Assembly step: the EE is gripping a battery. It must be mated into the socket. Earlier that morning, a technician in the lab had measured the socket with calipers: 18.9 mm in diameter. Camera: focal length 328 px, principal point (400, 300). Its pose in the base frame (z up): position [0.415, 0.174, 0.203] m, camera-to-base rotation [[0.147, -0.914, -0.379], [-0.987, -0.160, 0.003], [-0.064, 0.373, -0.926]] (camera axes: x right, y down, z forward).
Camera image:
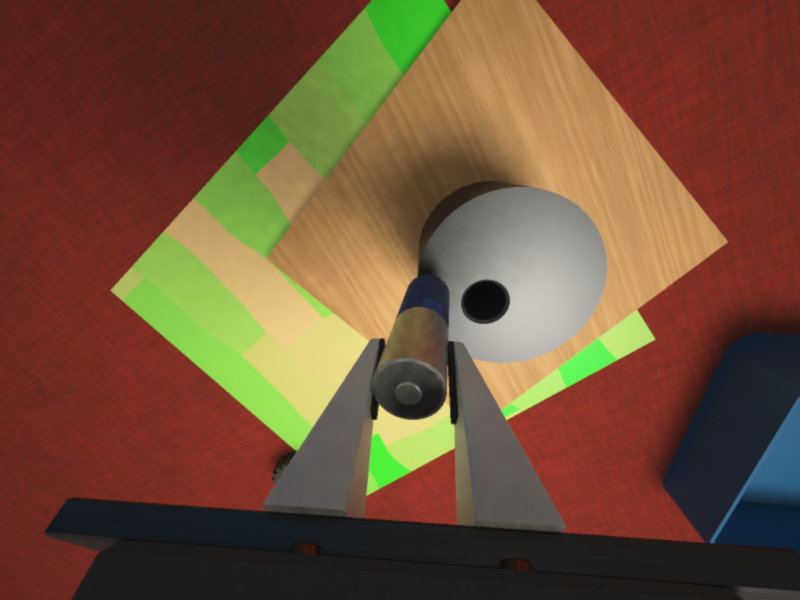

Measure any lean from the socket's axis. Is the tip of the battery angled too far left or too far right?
Too far right
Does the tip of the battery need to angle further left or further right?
Further left
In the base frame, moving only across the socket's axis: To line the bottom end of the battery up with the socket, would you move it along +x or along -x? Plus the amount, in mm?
2.0 mm -x
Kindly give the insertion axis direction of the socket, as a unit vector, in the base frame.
[0.00, 0.00, -1.00]
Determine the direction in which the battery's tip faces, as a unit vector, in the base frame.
[0.02, -0.08, -1.00]
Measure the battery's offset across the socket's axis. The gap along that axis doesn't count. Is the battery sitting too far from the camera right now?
No
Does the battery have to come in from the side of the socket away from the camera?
No
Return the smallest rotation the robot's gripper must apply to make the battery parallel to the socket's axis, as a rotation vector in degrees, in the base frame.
[5, 1, 0]
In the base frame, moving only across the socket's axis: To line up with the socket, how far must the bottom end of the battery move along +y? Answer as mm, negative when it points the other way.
-26.5
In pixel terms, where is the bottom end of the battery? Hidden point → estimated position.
(427, 294)
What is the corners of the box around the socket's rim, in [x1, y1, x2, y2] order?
[464, 282, 506, 321]
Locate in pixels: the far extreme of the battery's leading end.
(433, 314)
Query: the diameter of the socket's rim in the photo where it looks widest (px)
43
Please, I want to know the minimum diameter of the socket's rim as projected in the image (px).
38
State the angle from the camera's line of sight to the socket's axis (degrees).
25
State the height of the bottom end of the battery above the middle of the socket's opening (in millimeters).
7.6
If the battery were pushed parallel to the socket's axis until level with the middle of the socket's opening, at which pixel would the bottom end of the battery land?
(427, 288)
